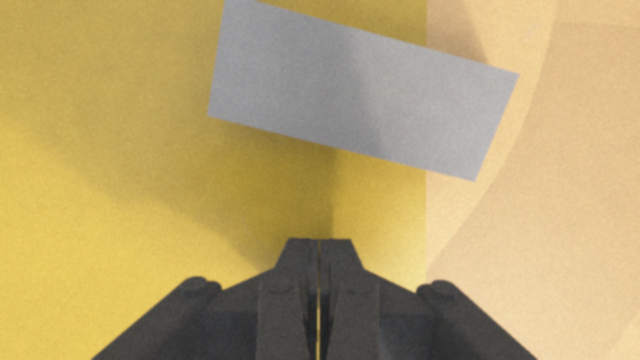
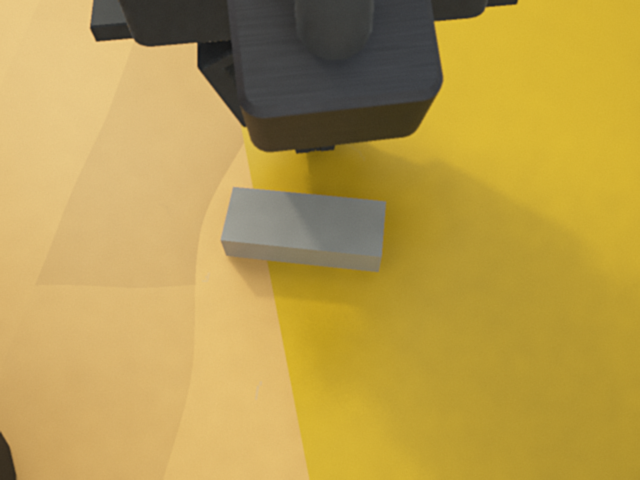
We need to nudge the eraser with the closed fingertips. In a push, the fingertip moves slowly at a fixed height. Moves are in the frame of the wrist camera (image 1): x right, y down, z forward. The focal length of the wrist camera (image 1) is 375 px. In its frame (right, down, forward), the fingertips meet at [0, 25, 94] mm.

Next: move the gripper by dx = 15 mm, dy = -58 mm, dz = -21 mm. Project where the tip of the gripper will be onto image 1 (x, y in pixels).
[395, 9]

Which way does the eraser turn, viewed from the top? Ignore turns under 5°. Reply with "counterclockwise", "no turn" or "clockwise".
counterclockwise
